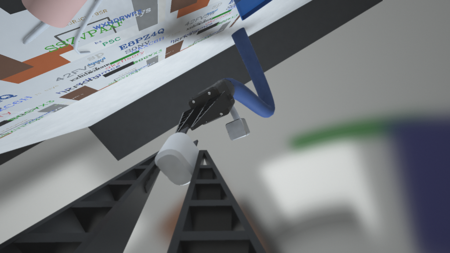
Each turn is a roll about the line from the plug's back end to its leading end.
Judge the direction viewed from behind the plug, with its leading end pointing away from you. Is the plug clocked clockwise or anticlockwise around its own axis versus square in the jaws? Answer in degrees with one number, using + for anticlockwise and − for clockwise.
+29

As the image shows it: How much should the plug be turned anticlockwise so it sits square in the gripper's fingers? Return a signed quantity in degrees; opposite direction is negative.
-29

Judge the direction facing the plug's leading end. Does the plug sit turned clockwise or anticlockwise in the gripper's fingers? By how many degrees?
clockwise, 29°

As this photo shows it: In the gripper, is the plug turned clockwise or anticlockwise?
anticlockwise

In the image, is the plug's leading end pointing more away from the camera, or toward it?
away
